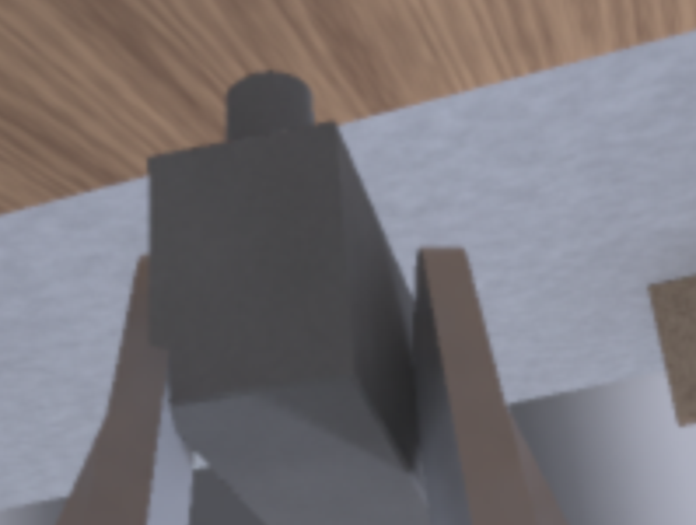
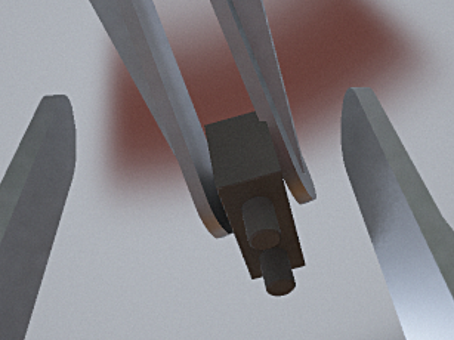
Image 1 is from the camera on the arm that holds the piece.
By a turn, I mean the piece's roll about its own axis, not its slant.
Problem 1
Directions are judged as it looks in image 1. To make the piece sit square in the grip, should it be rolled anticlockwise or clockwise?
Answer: Clockwise
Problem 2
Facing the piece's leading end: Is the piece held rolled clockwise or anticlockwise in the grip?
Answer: Clockwise
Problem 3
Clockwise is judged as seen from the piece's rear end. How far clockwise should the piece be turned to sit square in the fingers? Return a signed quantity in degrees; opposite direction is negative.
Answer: 14
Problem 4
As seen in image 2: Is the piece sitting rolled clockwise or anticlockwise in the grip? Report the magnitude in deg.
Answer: 14° clockwise
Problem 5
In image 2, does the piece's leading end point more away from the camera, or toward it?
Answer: Toward
